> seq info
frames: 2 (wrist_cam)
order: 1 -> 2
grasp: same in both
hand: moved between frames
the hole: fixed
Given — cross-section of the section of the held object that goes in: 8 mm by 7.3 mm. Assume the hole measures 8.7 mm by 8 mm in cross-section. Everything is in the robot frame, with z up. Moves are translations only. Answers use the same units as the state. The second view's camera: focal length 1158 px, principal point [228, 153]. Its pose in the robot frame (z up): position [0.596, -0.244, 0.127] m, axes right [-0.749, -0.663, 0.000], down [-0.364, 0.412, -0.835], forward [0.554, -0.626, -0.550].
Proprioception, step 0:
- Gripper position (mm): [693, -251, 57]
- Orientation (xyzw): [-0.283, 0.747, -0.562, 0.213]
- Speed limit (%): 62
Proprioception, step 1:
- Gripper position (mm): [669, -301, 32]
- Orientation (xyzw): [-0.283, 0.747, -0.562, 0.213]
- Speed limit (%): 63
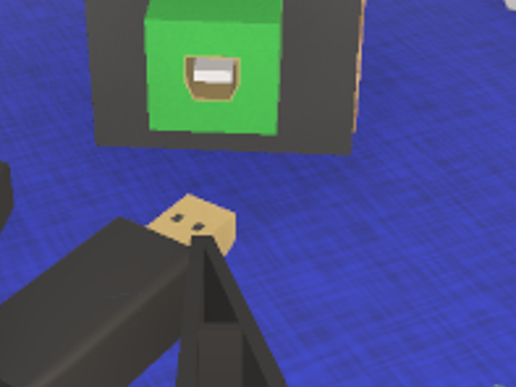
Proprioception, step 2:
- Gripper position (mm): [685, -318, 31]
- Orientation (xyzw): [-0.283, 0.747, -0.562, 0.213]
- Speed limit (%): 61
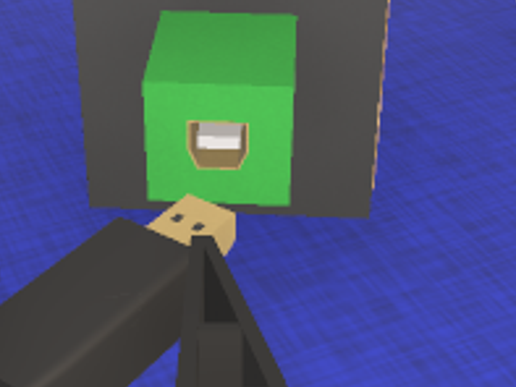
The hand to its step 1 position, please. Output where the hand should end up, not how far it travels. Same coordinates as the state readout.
[669, -301, 32]
